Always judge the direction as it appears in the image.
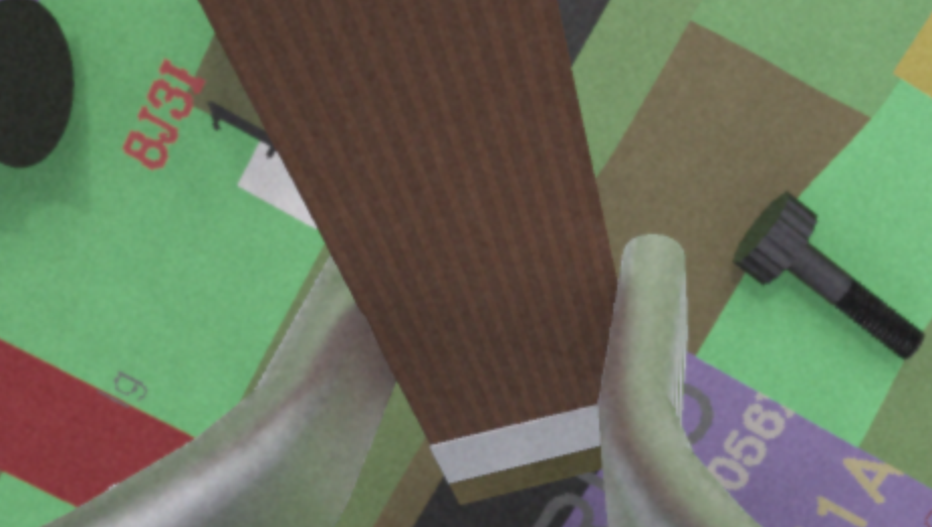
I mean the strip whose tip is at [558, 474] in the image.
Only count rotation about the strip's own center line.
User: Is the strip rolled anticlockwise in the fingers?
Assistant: Yes
